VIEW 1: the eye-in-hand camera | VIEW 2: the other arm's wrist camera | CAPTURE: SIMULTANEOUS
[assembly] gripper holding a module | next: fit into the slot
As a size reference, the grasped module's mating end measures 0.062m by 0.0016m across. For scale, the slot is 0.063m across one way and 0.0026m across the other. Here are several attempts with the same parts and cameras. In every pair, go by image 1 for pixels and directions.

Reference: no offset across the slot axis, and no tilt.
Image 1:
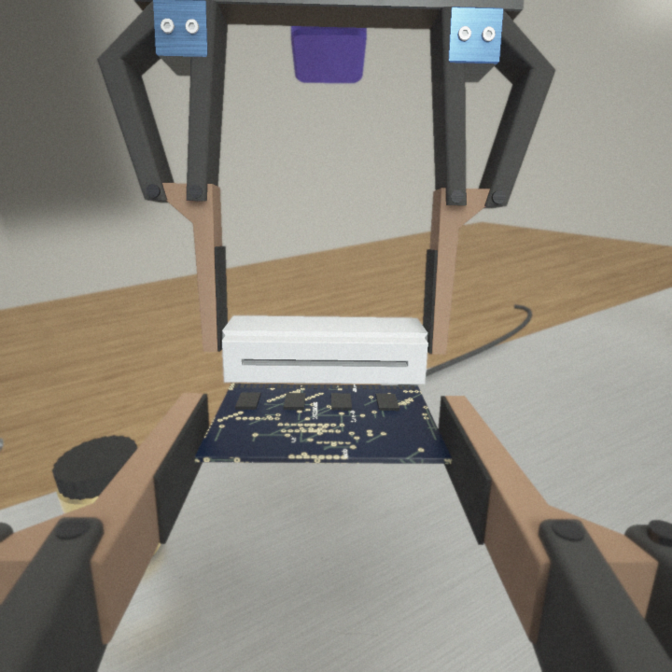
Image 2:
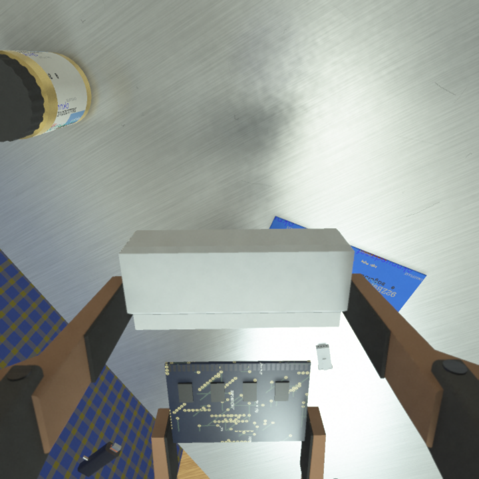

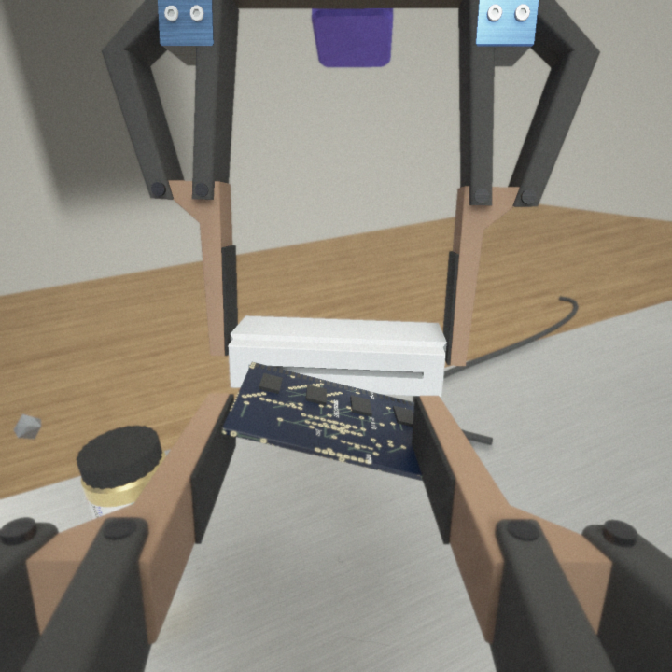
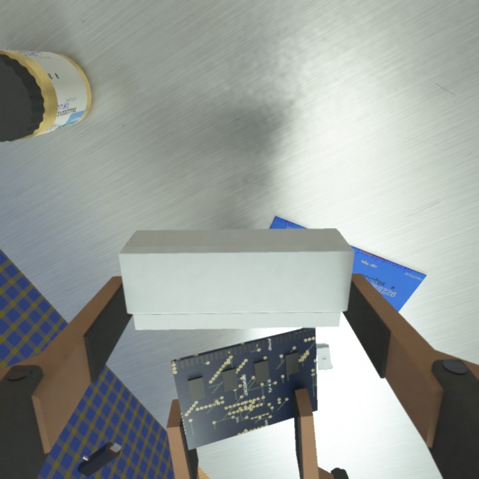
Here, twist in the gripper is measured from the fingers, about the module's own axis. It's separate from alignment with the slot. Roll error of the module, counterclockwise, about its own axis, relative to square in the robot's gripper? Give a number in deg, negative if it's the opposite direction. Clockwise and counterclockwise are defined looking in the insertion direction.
-14

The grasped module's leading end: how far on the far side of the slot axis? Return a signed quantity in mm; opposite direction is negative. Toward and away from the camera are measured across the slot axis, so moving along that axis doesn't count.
-0.6

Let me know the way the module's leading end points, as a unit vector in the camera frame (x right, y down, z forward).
[-0.02, -0.28, 0.96]

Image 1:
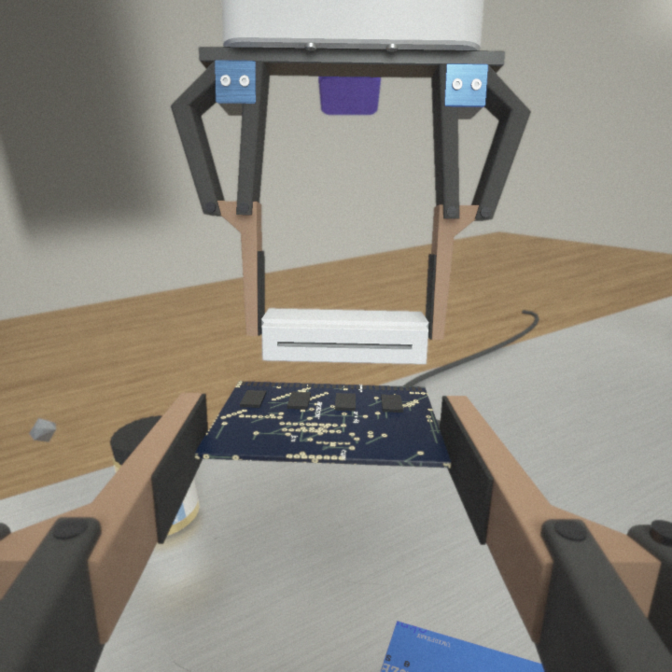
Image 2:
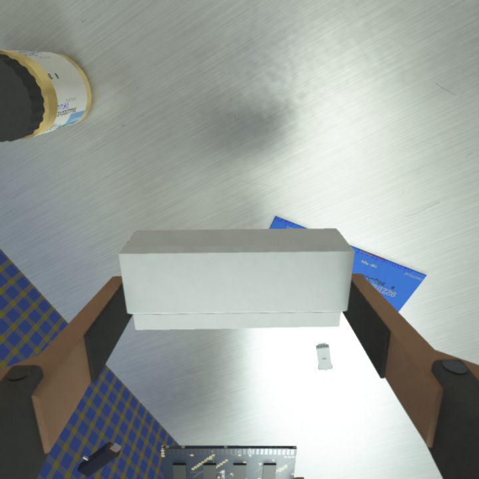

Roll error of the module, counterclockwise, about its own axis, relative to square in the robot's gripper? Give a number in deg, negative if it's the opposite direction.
0

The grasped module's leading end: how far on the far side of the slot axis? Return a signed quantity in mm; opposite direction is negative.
-5.6

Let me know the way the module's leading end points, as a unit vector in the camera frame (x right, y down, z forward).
[0.04, -0.29, 0.96]

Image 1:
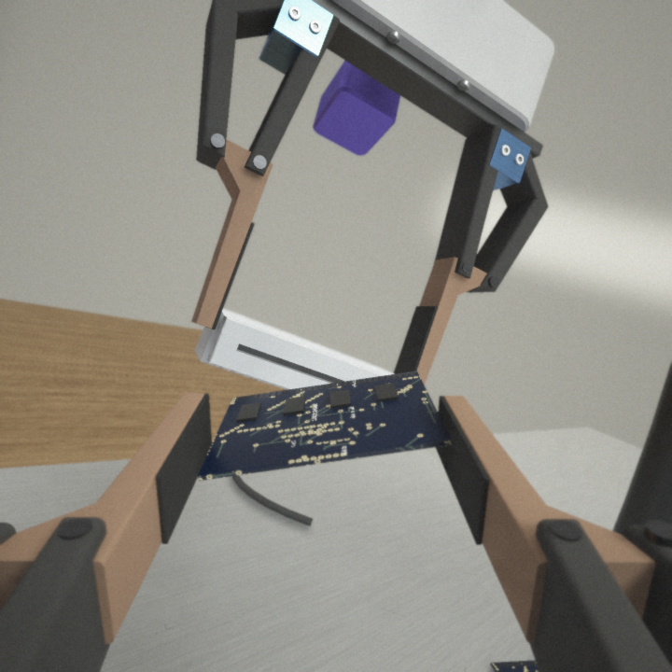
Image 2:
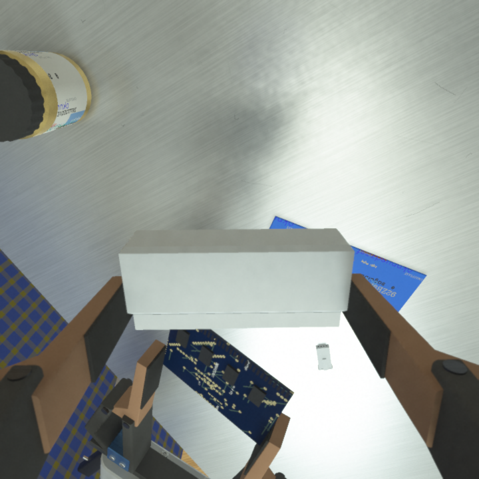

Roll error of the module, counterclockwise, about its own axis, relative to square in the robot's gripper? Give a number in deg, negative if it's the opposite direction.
+10

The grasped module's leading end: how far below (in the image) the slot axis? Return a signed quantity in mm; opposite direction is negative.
+0.1

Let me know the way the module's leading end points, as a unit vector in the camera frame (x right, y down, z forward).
[-0.02, -0.28, 0.96]
